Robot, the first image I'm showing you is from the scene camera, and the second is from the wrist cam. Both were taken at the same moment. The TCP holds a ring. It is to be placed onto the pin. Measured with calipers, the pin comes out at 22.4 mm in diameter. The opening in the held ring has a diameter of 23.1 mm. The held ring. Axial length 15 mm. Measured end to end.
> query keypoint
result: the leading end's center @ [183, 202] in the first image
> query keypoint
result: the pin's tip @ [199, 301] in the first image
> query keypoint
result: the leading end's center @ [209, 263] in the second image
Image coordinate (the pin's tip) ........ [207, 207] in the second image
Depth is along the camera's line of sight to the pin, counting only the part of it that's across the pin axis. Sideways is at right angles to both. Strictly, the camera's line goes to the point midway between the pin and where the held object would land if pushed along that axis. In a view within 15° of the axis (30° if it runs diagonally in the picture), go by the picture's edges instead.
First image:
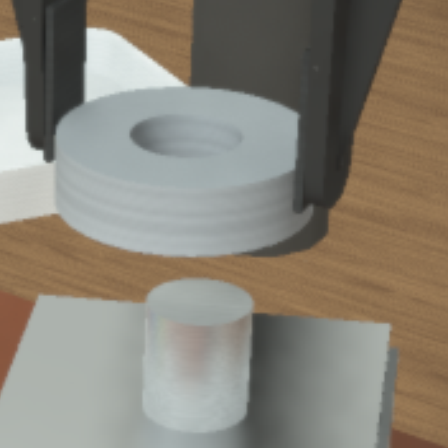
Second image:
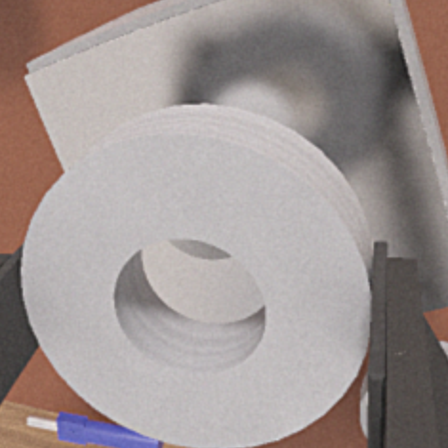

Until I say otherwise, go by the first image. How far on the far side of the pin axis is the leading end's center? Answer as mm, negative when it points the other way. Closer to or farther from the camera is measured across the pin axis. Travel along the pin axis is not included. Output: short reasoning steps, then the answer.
The first image: leading end at [183, 202], pin at [199, 301]
The second image: leading end at [209, 263], pin at [207, 207]
Let g be the gap along the axis, d the offset away from the first image's camera, and s the offset to the right in the first image
s ≈ -4.3 mm
In the first image it looks 20.3 mm out along the axis: 0.9 g + 0.44 d = 20.3
In the second image it looks 4.8 mm across the axis (right is positive): 0.8 d - 0.59 s = 4.8
Solving: g = 21.2 mm, d = 2.8 mm
So: +2.8
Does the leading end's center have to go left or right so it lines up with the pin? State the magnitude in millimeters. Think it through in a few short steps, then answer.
Leading end at [183, 202], pin at [199, 301]
Gap along the axis ≈ 21.3 mm
Pushed straight on, it lands at [179, 295]
Its miss has a component of 20.5 px left
Scale that way ≈ 4.77 px/mm
Offset = 20.5 / 4.77 = 4.3 mm
So: right, 4.3 mm
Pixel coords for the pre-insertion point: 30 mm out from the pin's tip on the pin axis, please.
[205, 169]
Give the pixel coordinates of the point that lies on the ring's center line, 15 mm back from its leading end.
[186, 135]
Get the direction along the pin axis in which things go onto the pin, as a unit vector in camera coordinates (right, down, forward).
[0.01, 0.88, 0.48]
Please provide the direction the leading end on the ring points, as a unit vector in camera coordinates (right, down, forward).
[0.01, 0.88, 0.48]
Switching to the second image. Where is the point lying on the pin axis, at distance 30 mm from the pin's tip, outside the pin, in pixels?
[165, 283]
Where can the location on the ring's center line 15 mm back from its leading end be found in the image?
[188, 310]
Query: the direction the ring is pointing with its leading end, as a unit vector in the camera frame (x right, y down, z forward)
[0.03, -0.52, 0.86]
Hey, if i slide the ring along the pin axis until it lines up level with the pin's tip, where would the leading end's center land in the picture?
[233, 211]
